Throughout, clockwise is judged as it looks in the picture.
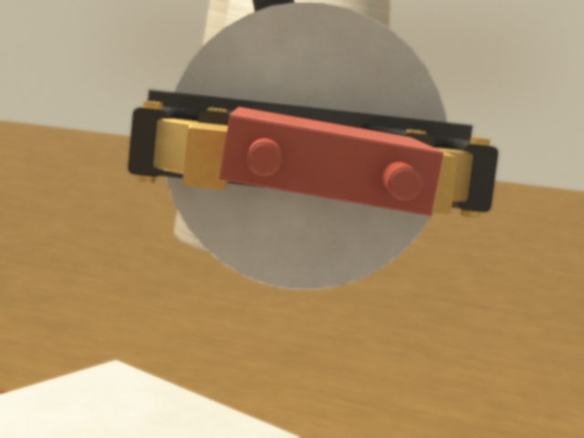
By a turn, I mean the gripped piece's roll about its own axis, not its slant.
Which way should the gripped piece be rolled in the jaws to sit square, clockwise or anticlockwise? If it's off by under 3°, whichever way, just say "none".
Anticlockwise
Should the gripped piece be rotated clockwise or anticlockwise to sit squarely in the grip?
Anticlockwise
